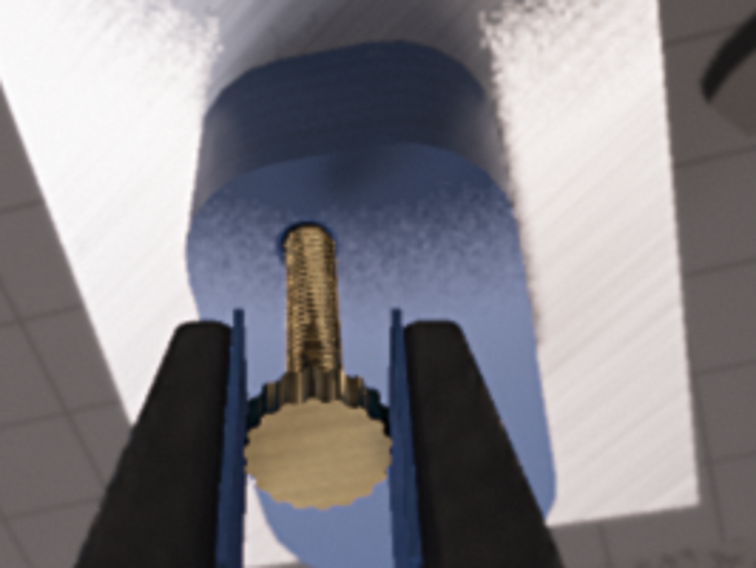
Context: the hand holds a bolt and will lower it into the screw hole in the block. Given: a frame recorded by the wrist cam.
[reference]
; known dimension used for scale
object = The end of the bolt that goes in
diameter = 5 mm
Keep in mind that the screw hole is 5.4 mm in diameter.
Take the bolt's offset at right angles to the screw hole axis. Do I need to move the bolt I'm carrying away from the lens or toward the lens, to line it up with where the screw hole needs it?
I need to move it away from the lens.
